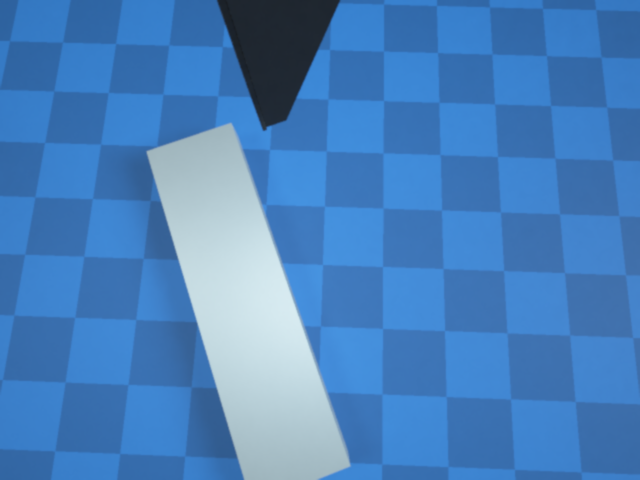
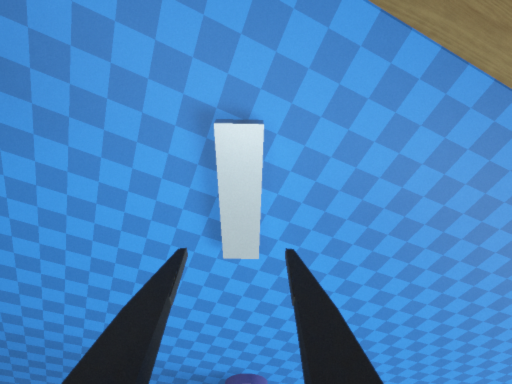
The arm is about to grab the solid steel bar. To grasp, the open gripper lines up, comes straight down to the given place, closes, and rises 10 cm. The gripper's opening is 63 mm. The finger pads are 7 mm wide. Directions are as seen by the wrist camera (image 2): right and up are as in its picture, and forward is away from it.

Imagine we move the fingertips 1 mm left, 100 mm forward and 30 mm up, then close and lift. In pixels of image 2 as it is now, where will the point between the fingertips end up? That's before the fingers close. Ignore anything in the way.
(243, 199)

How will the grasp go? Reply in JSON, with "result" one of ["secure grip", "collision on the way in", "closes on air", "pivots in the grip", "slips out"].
{"result": "secure grip"}

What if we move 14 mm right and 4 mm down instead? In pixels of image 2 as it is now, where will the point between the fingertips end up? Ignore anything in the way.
(258, 257)

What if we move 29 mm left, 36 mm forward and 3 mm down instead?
(203, 243)
